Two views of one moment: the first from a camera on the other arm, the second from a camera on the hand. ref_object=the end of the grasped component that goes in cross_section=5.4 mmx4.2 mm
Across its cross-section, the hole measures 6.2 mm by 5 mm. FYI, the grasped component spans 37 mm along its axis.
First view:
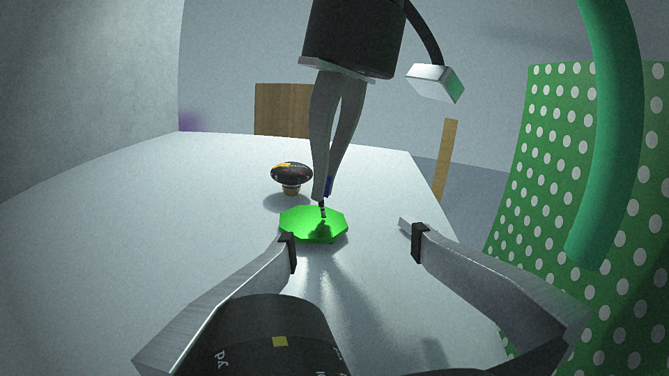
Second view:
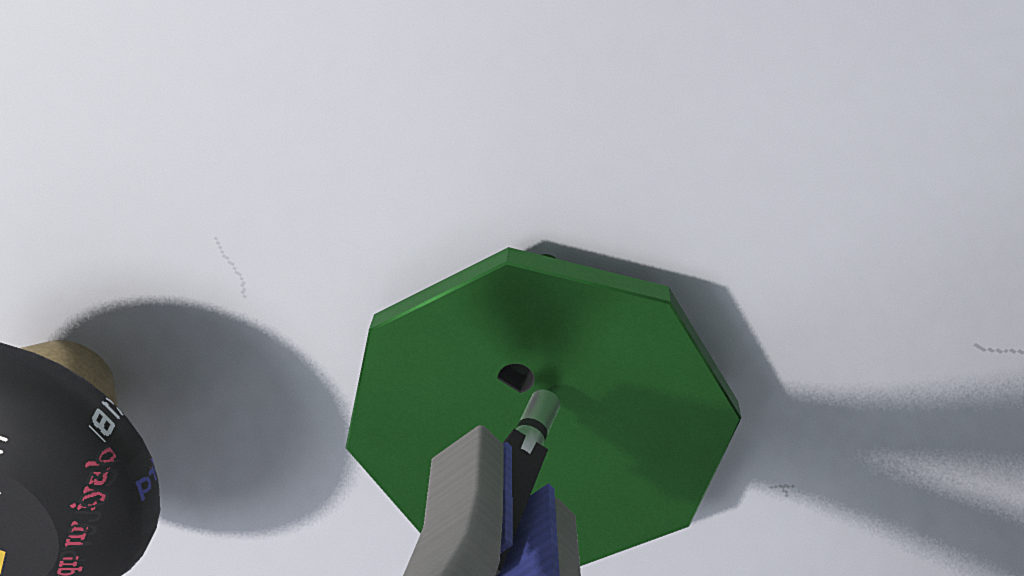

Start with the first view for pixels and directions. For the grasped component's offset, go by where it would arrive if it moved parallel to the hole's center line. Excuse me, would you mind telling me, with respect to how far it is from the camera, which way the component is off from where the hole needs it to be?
Too near the camera

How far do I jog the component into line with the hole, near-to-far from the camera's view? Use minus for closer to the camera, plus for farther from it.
+6 mm

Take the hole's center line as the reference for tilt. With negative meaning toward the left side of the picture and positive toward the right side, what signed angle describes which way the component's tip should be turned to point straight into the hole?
-12°

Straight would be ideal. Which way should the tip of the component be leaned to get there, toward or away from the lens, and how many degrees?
Away from the lens, 12°
